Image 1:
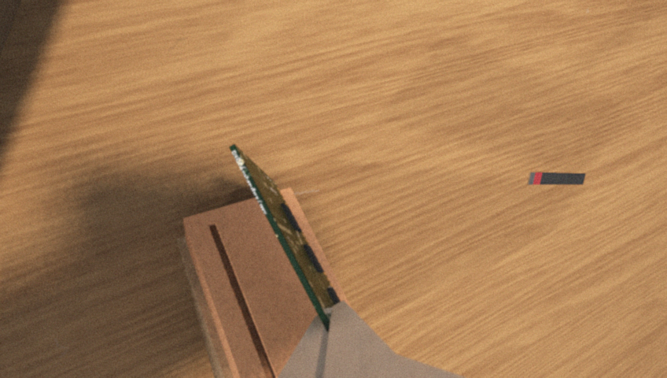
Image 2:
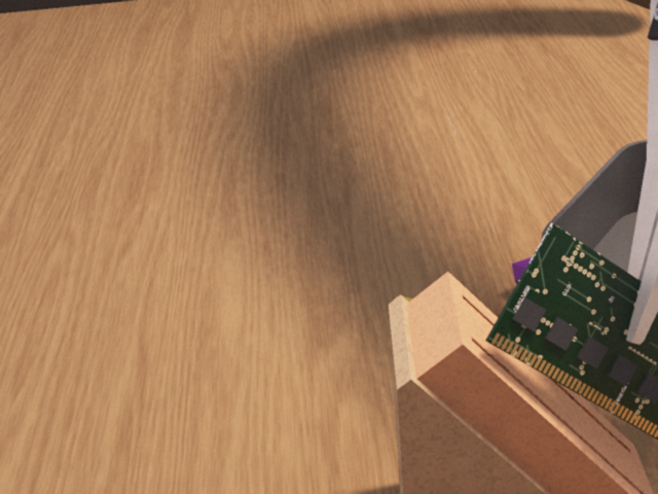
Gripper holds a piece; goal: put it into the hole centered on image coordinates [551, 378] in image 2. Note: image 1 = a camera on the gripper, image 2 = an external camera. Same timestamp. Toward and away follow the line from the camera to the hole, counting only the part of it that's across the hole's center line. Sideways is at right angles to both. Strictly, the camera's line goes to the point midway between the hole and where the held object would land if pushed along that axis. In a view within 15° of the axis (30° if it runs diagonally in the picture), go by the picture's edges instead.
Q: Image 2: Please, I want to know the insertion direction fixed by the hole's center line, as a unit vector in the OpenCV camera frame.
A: [-0.72, 0.60, 0.35]
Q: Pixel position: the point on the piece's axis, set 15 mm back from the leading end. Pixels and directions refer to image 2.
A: (616, 363)
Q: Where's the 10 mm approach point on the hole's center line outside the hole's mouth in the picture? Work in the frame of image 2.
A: (574, 362)
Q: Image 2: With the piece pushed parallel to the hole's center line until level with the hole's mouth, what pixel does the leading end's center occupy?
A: (563, 423)
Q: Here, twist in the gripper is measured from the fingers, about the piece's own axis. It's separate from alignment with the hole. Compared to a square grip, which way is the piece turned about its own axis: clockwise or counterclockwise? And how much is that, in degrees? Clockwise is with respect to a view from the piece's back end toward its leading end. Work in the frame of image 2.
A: 1° counterclockwise
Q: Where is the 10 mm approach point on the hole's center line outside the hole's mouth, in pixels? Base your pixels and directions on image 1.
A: (263, 341)
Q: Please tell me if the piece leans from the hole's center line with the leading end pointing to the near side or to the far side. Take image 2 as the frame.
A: Near side
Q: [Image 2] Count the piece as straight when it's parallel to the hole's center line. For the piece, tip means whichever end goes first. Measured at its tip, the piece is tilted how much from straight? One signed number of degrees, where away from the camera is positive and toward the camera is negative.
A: -15°
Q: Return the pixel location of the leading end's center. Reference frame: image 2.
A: (593, 403)
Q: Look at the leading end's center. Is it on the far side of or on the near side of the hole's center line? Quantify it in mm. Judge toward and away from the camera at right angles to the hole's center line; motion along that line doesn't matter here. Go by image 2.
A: 21 mm to the near side
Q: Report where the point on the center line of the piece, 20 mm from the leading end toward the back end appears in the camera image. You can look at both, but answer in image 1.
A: (335, 312)
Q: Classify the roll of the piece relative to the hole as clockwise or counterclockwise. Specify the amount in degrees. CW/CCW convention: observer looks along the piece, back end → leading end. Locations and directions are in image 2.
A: 4° counterclockwise
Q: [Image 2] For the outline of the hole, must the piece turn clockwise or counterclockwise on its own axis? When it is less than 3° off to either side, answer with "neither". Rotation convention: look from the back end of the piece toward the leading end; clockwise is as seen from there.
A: Clockwise
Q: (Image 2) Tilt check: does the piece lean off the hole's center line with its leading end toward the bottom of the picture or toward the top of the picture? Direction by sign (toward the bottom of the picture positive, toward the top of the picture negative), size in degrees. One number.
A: +25
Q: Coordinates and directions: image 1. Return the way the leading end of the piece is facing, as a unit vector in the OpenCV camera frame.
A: [0.13, 0.23, 0.97]
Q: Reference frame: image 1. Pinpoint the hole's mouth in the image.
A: (261, 350)
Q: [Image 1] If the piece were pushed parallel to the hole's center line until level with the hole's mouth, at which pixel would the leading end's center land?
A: (335, 323)
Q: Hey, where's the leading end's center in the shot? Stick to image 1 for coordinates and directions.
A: (343, 310)
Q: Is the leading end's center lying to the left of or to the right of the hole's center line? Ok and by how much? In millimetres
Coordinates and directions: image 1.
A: 18 mm right
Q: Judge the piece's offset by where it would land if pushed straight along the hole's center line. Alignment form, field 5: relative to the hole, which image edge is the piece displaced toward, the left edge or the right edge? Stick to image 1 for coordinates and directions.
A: Right edge
